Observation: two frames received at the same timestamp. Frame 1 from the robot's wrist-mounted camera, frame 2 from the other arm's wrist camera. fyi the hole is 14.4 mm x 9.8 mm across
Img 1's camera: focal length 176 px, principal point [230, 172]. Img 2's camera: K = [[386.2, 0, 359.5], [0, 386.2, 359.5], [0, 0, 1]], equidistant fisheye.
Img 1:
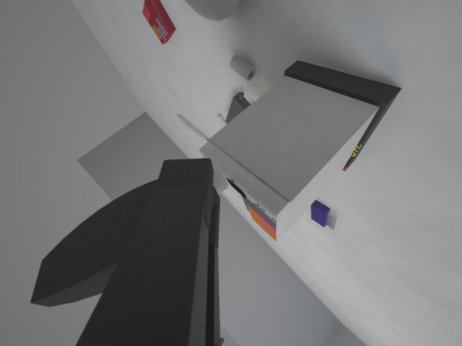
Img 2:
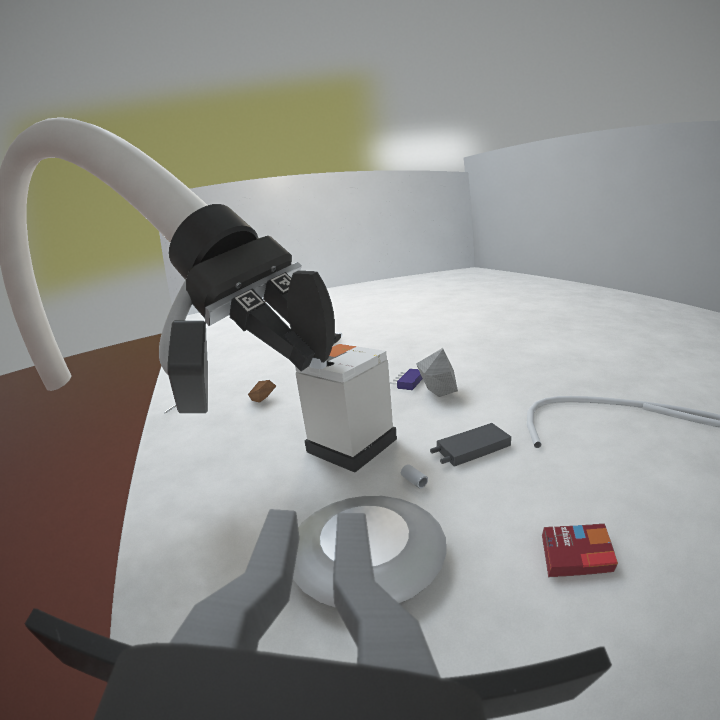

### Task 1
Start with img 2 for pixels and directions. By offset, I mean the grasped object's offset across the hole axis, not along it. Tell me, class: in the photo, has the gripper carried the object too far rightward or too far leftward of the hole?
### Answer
It has carried it too far leftward.
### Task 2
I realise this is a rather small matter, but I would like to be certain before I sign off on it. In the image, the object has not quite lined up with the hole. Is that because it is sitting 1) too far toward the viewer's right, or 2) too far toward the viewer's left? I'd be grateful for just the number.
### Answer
2
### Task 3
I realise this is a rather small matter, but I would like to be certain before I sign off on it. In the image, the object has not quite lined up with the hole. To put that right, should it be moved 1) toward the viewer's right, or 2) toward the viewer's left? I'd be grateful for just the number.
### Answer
1
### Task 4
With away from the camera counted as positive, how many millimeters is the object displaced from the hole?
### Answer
-10.7 mm
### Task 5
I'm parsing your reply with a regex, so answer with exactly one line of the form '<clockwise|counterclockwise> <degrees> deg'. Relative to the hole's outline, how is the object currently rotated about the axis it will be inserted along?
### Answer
counterclockwise 12 deg
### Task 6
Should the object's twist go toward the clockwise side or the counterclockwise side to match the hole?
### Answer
clockwise
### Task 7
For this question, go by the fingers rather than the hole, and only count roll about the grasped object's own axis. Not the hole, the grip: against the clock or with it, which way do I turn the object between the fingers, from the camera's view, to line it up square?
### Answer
with
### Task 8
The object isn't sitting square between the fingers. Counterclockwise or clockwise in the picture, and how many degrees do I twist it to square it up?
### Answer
Clockwise, 12°
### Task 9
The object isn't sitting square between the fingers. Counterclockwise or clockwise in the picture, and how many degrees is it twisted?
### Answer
Counterclockwise, 12°
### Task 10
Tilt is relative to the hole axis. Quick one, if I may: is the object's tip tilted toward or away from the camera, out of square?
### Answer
Away
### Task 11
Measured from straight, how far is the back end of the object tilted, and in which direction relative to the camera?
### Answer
11°, toward the camera
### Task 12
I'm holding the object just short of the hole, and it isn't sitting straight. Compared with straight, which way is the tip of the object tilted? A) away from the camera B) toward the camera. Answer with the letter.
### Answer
A
